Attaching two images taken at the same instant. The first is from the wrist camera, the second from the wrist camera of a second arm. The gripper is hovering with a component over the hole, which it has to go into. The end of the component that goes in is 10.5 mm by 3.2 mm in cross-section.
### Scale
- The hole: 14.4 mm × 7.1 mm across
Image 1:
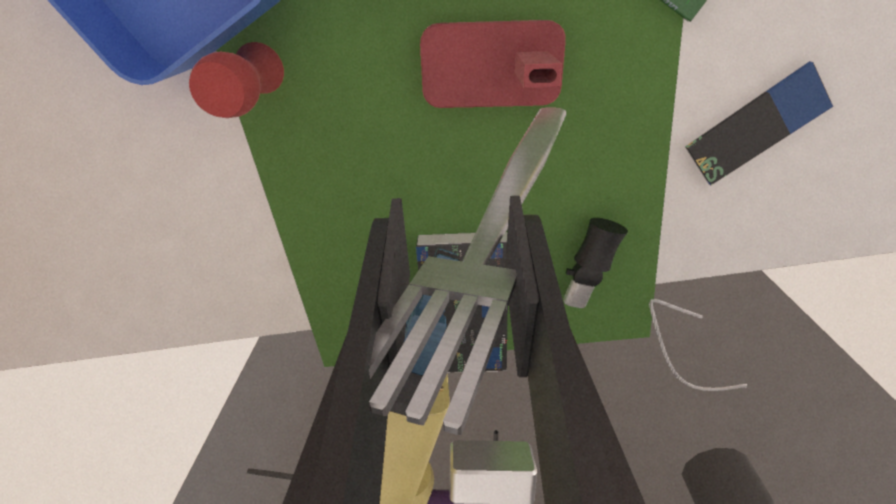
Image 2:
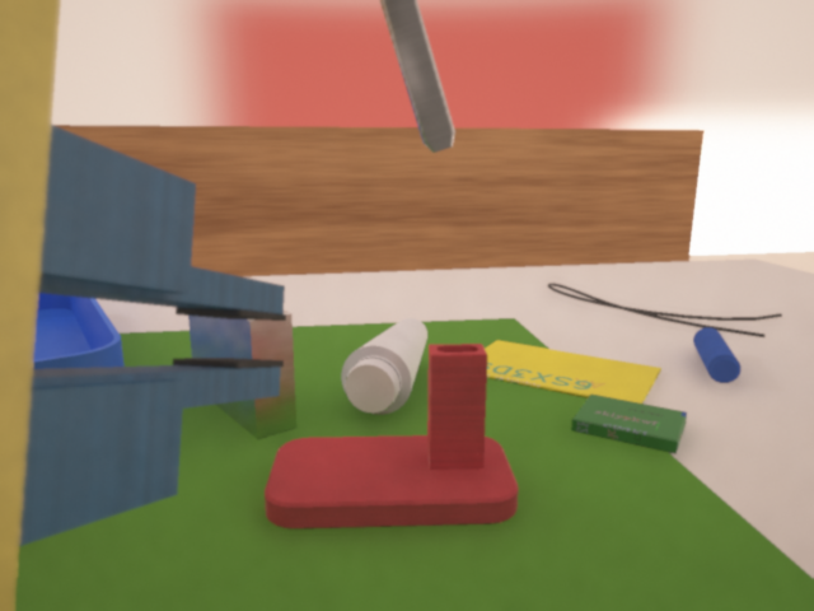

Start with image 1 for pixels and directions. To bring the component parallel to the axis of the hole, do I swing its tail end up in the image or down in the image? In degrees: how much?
up, 1°
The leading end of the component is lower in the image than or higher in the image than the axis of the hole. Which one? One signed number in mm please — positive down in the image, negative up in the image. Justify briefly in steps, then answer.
Leading end at (553, 110), hole at (542, 75)
Gap along the axis ≈ 65.3 mm
Pushed straight in, it lands at (530, 77)
Its miss has a component of 1.9 px down in the image
Scale that way ≈ 2.05 px/mm
Offset = 1.9 / 2.05 = 0.9 mm
So: 0.9
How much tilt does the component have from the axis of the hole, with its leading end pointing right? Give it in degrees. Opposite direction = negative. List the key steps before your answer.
Leading end at (553, 110)
50 mm back along its center line: (531, 152)
If it were straight, that would be at (583, 151)
The difference has a component of 50.3 px left
At about 3.25 px/mm, that's 50.3 / 3.25 = 15.5 mm
Its tail end leans asin(15.5 / 50) = 18° that way, so its leading end points right
So: 18
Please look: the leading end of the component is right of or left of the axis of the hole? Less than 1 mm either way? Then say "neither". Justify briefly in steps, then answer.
Leading end at (553, 110), hole at (542, 75)
Gap along the axis ≈ 65.3 mm
Pushed straight in, it lands at (530, 77)
Its miss has a component of 12.3 px left
Scale that way ≈ 1.96 px/mm
Offset = 12.3 / 1.96 = 6.3 mm
So: left
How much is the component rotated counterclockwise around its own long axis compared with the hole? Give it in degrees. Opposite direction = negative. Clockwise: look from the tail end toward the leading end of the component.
0
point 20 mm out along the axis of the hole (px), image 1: (549, 84)
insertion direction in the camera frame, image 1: [0.00, -0.50, 0.87]
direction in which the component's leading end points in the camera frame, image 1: [0.31, -0.50, 0.81]
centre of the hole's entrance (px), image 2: (457, 348)
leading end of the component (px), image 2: (442, 149)
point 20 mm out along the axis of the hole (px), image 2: (458, 291)
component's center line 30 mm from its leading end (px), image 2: (413, 50)
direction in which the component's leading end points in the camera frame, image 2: [0.31, 0.91, 0.27]
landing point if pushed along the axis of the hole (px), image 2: (439, 349)
